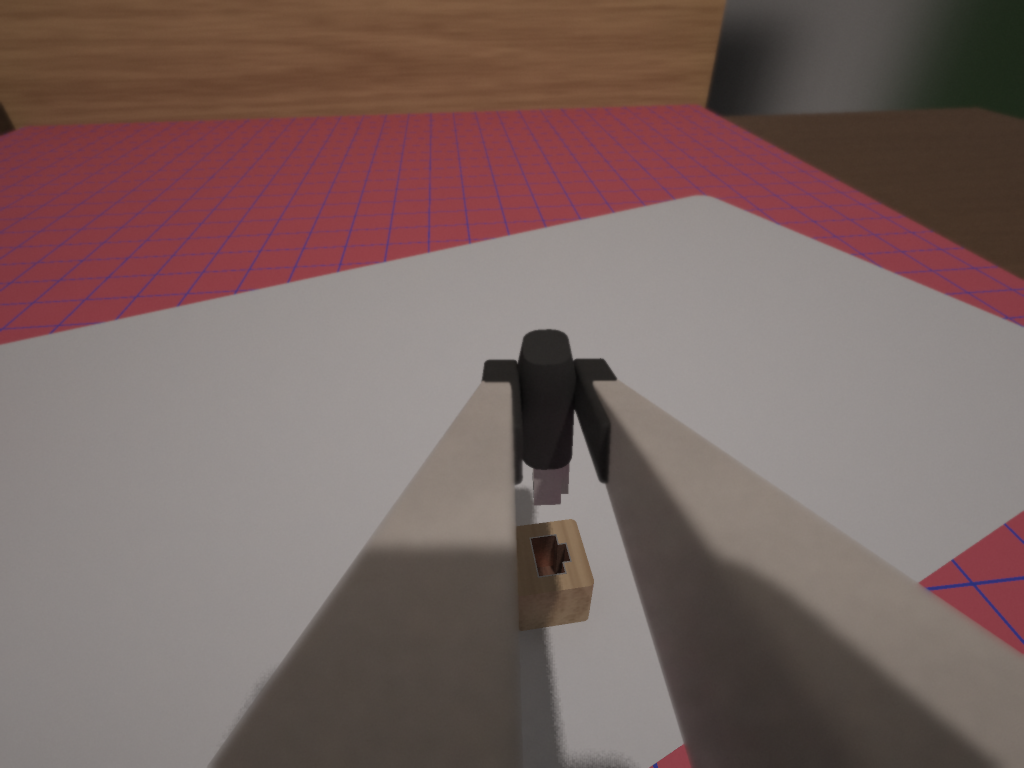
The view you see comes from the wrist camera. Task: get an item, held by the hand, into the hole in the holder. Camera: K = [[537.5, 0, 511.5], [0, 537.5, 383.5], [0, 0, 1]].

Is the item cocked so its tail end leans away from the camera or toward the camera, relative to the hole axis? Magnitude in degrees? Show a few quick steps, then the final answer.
If it were straight, the item would be seen about 41° from end-on
It's seen about 40° from end-on
Its tail end leans 41 - 40 = 1° toward the camera, so its lower end points away from the camera
Answer: Toward, 1 degree
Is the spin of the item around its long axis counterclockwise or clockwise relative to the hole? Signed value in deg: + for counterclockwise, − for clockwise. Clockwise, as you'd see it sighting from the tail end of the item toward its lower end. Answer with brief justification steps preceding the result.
Across its lower end, its midline runs from (529, 488) to (563, 486)
Matched to the hole, that would run from (529, 489) to (562, 484)
So it's rolled about 8° clockwise
Answer: -8
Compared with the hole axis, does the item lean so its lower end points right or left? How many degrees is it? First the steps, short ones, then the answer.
Lower end at (546, 487)
30 mm back along its center line: (546, 399)
If it were straight, that would be at (550, 397)
The difference has a component of 4.0 px left
At about 4.49 px/mm, that's 4.0 / 4.49 = 0.9 mm
Its tail end leans asin(0.9 / 30) = 2° that way, so its lower end points right
Answer: Right, 2 degrees
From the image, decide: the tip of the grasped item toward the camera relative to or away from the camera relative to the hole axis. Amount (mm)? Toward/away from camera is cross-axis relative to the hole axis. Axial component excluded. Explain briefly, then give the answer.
Lower end at (546, 487), hole at (547, 555)
Gap along the axis ≈ 22.7 mm
Pushed straight in, it lands at (543, 540)
Its miss has a component of 14.0 px away from the camera
Scale that way ≈ 3.05 px/mm
Offset = 14.0 / 3.05 = 4.6 mm
Answer: Away, 4.6 mm
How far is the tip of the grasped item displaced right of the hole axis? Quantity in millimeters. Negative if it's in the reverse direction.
-1.3
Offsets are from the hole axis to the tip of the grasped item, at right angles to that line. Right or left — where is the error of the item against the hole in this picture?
Left
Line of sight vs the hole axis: 34 degrees
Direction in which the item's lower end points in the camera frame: [0.04, 0.77, 0.63]
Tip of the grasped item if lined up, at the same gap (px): (550, 501)
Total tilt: 2 degrees
